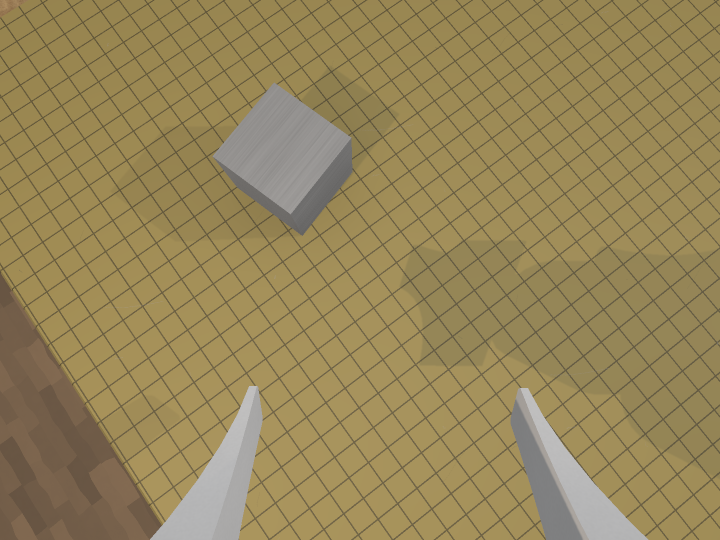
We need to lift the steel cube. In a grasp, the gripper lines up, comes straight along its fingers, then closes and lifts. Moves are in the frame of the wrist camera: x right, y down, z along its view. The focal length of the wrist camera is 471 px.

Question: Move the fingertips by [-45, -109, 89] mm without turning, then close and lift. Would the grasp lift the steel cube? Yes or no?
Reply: Yes

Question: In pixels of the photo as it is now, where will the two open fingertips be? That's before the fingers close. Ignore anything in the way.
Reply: [209, 141] and [370, 143]

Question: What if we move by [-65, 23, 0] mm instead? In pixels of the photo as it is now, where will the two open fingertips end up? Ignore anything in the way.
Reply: [60, 472] and [314, 474]

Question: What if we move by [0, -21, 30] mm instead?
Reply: [276, 327] and [489, 329]

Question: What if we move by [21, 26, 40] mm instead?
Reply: [332, 437] and [533, 438]

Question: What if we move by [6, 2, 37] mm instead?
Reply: [294, 382] and [498, 383]

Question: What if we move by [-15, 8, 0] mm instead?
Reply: [215, 426] and [469, 428]

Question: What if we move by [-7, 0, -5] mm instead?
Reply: [233, 406] and [496, 408]

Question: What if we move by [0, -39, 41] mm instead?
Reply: [281, 279] and [481, 280]

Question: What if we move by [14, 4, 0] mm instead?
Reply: [302, 414] and [555, 416]
